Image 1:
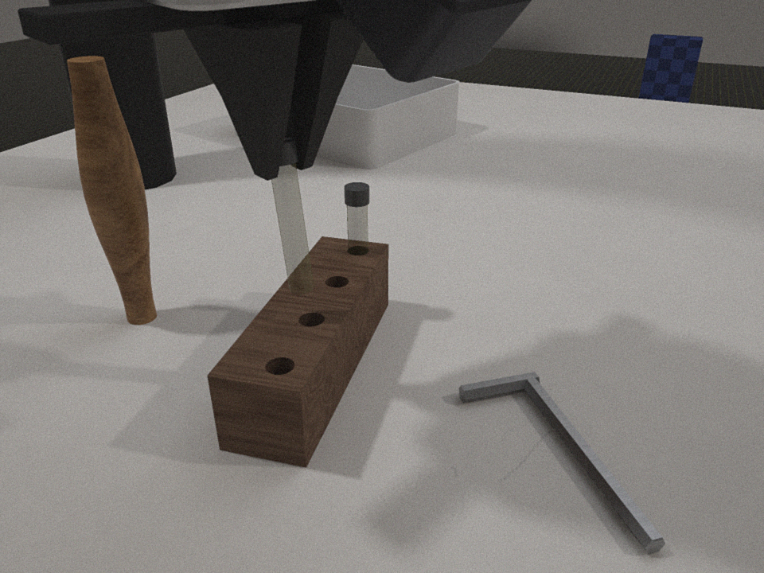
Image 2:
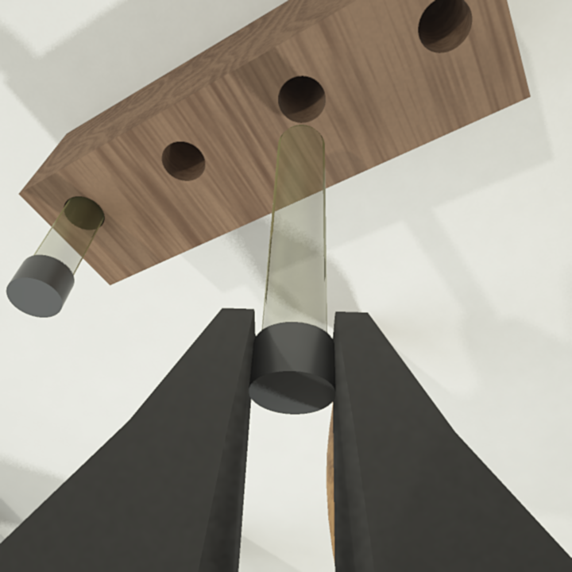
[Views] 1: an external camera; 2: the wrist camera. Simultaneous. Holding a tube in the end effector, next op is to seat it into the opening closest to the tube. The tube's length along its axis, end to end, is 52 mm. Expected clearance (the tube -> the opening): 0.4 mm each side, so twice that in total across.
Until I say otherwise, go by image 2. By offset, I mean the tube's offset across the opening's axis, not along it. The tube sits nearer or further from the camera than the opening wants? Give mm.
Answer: Further, 3.9 mm.
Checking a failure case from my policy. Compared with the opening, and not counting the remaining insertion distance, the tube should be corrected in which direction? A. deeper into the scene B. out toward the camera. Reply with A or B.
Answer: B
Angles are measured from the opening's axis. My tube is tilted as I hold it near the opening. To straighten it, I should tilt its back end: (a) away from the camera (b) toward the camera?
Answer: b
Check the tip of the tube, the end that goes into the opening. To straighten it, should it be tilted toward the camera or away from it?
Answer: Away from it
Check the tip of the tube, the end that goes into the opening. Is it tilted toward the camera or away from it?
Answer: Toward the camera
